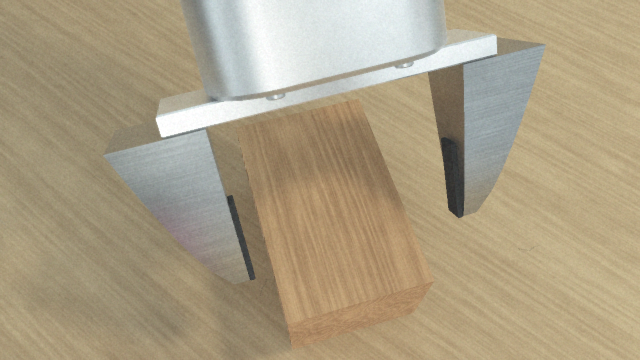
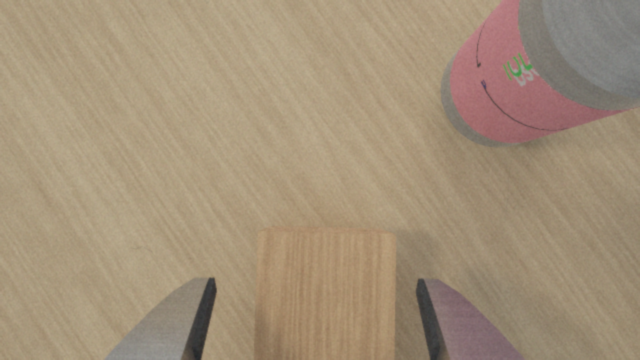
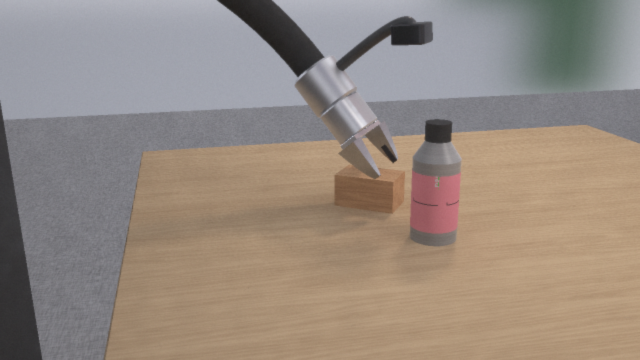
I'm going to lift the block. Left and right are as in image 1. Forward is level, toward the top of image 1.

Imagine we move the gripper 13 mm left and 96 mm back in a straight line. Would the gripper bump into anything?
Yes.
